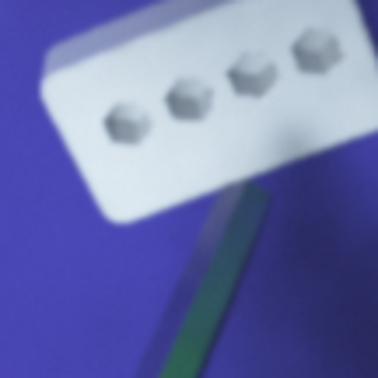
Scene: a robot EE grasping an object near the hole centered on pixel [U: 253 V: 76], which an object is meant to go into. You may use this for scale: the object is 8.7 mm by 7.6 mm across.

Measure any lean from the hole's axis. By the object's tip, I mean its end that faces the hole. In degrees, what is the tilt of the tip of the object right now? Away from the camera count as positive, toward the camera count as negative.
-5°

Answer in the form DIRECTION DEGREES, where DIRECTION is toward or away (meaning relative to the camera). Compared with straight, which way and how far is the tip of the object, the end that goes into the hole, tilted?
toward 5

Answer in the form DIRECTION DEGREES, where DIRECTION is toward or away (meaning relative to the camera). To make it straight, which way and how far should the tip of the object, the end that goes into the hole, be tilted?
away 5

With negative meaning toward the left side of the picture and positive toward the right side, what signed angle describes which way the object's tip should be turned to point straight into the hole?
-20°

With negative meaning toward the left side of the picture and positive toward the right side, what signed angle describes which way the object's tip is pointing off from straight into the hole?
+20°

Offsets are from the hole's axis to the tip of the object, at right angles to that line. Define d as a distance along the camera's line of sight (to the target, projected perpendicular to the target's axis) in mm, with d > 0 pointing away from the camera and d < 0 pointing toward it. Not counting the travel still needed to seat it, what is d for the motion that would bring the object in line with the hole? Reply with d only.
-3.1

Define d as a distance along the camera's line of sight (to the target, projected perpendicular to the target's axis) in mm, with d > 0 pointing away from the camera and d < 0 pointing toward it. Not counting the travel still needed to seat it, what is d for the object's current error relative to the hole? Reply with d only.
3.1

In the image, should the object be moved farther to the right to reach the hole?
Yes

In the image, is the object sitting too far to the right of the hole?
No
